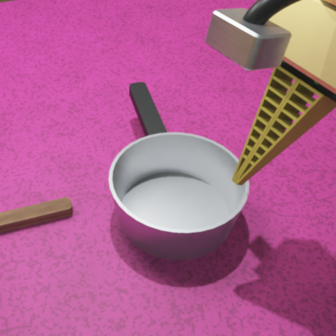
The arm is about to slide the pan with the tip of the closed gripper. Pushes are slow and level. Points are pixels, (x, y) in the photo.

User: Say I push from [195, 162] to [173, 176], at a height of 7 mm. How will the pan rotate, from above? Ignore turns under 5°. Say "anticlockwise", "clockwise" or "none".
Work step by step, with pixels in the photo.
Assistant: In the photo, it goes mostly left.
The center of mass is at [173, 195]. Projected to the push's height, it's at [172, 203].
The push's line passes above the center of mass.
Pushing left, above the center of mass, turns it counterclockwise.
Answer: anticlockwise
